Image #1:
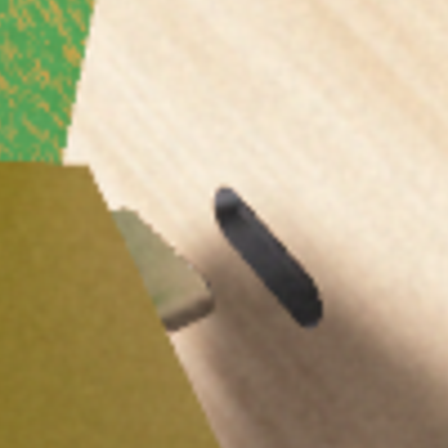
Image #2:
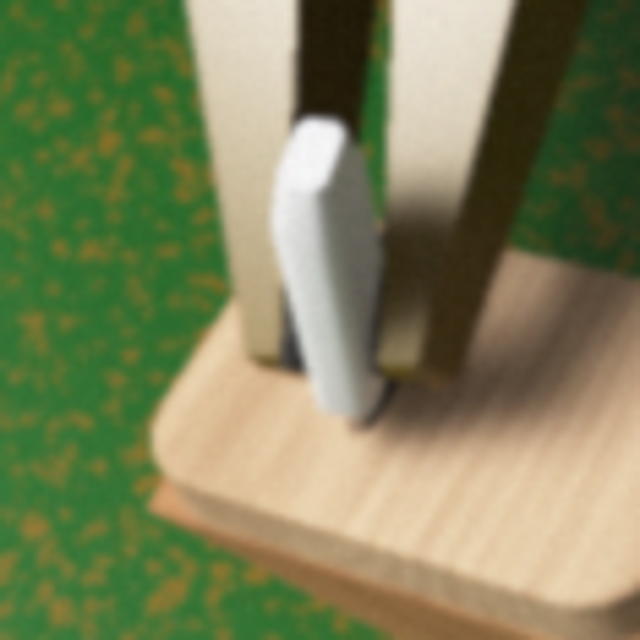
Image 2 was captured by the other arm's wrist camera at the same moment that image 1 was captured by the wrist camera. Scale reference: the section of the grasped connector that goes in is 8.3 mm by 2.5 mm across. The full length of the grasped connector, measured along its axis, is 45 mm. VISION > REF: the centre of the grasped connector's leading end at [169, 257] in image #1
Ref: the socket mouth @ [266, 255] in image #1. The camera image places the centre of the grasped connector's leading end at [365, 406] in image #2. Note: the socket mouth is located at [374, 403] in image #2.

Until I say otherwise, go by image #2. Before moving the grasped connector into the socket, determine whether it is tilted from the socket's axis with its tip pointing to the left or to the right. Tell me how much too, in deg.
7° left

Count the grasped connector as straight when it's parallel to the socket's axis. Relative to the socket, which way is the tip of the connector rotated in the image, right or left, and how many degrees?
Left, 7 degrees

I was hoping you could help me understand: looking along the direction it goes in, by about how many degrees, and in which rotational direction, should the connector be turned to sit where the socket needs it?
12° clockwise

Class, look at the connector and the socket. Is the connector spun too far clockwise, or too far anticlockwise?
anticlockwise

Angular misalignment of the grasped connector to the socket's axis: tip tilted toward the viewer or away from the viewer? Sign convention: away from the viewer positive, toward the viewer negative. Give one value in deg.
8

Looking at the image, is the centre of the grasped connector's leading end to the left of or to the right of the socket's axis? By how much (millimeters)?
1.2 mm left

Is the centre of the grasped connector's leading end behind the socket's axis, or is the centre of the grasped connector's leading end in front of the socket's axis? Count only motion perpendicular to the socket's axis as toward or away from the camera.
In front

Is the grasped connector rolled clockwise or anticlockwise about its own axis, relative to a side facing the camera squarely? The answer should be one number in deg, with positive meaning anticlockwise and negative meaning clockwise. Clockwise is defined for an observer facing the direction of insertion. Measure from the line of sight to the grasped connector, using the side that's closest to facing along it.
-26
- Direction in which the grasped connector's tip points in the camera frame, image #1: [0.87, -0.35, 0.36]
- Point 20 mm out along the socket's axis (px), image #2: [324, 295]
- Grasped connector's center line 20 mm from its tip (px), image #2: [343, 304]
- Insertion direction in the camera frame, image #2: [0.37, 0.52, 0.77]
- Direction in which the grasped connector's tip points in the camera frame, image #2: [0.21, 0.46, 0.86]
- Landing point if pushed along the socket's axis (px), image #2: [373, 424]
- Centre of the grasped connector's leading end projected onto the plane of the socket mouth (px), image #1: [228, 237]
